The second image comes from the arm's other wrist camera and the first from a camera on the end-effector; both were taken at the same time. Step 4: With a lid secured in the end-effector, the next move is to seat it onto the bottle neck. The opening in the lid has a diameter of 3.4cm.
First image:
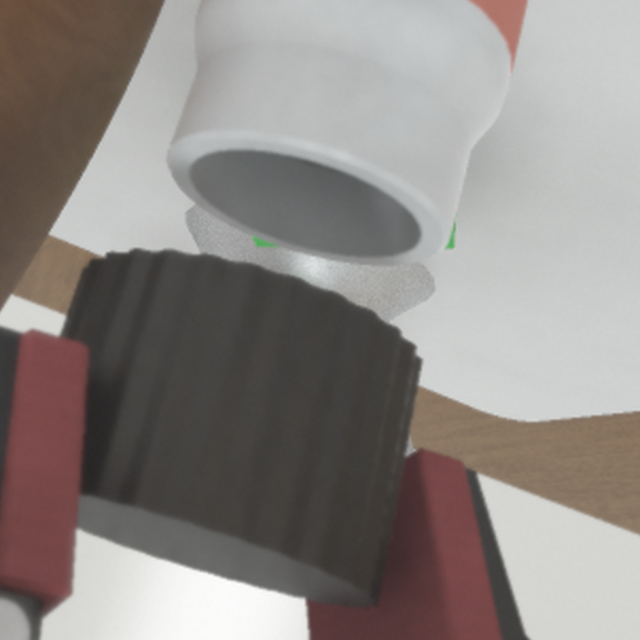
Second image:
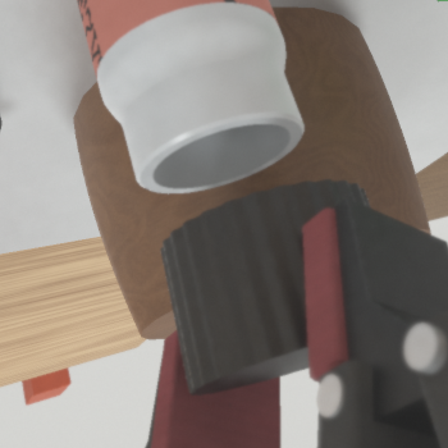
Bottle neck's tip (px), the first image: (302, 207)
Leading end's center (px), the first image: (246, 325)
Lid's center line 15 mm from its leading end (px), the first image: (211, 458)
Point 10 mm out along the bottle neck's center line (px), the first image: (277, 288)
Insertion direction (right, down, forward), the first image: [0.32, -0.86, 0.39]
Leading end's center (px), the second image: (265, 225)
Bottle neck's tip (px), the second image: (223, 158)
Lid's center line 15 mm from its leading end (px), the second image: (287, 305)
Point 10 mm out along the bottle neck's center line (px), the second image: (239, 207)
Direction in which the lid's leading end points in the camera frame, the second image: [-0.27, -0.85, 0.44]
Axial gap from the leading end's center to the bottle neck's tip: 14 mm
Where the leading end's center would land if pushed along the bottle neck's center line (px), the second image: (242, 157)
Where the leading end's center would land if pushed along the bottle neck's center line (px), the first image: (281, 213)

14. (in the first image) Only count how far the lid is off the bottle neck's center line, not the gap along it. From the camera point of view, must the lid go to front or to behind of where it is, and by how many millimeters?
To front, 4 mm

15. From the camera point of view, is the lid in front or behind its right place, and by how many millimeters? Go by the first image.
Behind, 4 mm

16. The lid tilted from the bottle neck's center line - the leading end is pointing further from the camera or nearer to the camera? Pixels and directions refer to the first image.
Further

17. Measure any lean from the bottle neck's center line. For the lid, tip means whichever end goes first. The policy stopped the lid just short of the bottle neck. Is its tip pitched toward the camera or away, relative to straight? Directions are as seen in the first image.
Its tip is pitched away from the camera.

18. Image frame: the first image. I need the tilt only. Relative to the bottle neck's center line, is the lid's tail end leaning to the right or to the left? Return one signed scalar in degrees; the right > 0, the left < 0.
2
